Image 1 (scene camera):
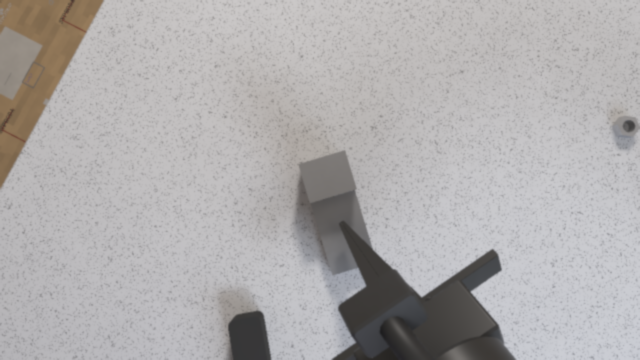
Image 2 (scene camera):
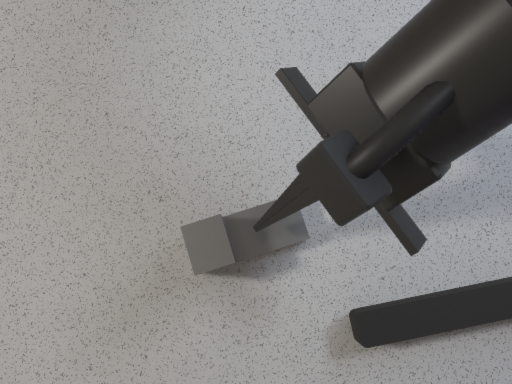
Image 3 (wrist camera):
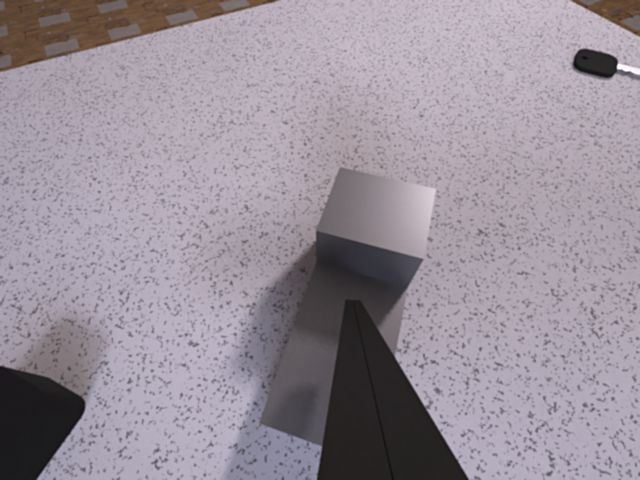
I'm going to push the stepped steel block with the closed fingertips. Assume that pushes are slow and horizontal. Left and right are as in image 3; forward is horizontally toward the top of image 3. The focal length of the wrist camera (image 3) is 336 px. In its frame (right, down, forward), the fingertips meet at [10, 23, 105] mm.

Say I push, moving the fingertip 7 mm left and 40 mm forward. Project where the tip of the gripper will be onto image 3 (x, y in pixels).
[328, 208]

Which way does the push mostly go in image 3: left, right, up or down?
up

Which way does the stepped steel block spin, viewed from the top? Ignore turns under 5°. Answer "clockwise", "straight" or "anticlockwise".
clockwise
